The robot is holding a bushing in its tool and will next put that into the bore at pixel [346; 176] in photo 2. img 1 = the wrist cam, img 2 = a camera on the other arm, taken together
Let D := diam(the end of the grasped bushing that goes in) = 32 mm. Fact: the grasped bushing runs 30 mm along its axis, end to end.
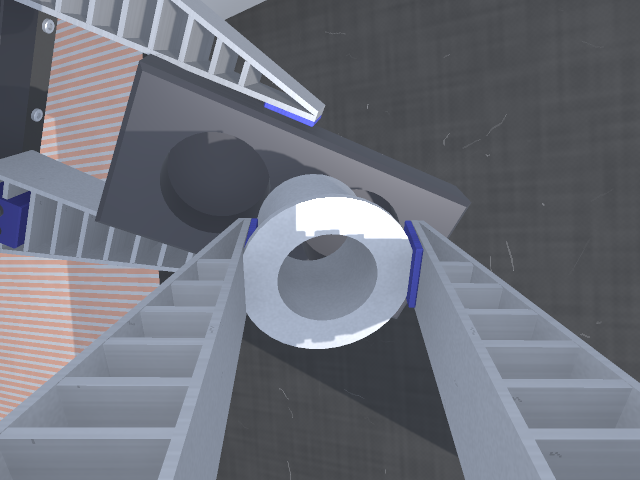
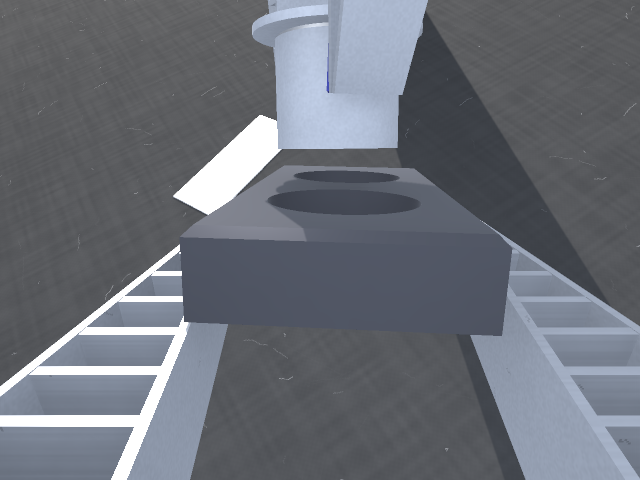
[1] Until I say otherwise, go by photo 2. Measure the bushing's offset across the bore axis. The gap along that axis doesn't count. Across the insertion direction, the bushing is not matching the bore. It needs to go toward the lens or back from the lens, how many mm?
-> Back from the lens, 16.3 mm.

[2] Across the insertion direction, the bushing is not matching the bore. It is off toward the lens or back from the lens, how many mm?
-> Toward the lens, 16.3 mm.

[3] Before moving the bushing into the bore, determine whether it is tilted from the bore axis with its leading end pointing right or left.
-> Right

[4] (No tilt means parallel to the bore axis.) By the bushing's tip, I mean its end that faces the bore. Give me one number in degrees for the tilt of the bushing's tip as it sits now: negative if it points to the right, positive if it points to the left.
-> -2°

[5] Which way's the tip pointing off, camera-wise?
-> Toward the camera.

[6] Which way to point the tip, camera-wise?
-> Away from the camera.

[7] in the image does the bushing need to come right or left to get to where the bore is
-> right
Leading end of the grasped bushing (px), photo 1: [310, 224]
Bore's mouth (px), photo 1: [351, 235]
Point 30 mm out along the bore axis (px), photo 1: [368, 287]
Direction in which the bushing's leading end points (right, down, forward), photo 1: [-0.16, -0.46, 0.87]
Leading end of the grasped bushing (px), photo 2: [337, 148]
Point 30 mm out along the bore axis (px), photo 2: [349, 72]
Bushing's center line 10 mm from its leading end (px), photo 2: [337, 109]
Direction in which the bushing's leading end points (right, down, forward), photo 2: [0.01, 0.98, 0.19]
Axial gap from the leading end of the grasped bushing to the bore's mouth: 9.2 mm
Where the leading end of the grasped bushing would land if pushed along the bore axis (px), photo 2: [336, 182]
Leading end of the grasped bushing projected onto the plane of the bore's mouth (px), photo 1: [308, 211]
